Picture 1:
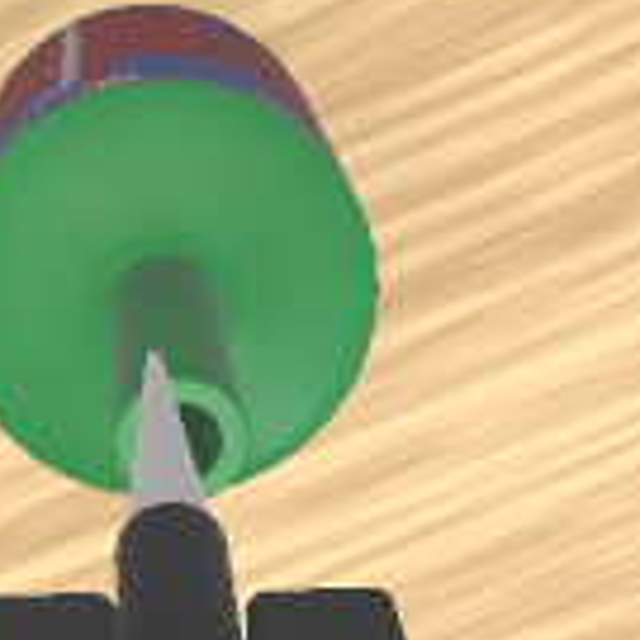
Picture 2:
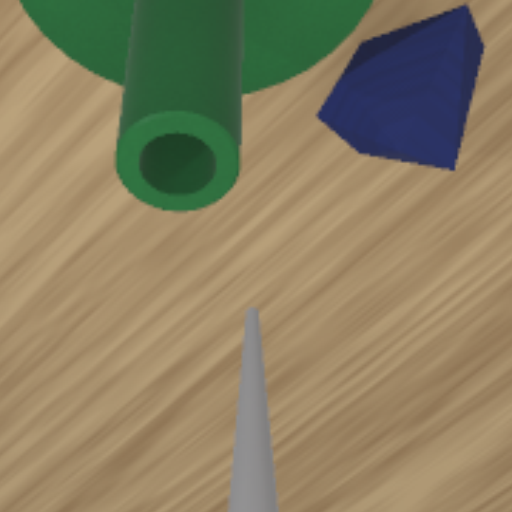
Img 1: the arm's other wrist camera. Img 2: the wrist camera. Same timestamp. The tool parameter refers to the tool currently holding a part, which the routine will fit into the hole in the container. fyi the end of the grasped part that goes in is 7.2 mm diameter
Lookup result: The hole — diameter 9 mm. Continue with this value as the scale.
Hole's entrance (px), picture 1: [181, 442]
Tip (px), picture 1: [154, 358]
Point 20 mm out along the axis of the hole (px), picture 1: [190, 514]
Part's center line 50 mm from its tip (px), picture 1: [172, 561]
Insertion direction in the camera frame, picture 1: [-0.01, -0.37, 0.93]
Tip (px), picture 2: [252, 312]
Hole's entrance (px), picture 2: [177, 164]
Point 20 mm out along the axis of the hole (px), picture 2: [169, 278]
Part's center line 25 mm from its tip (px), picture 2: [253, 477]
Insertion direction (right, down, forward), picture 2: [-0.01, -0.53, 0.85]
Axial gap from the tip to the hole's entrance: 13.0 mm
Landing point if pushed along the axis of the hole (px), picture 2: [252, 239]
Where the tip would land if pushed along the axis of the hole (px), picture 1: [150, 319]
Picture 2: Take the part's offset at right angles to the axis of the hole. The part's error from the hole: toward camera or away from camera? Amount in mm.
Away from camera, 10.8 mm.
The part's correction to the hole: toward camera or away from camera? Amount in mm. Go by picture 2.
Toward camera, 10.8 mm.
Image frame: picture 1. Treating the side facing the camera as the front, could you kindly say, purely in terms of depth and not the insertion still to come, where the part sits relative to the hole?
In front of it
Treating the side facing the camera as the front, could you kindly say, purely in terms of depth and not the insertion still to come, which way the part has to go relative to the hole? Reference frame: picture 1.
Toward the back
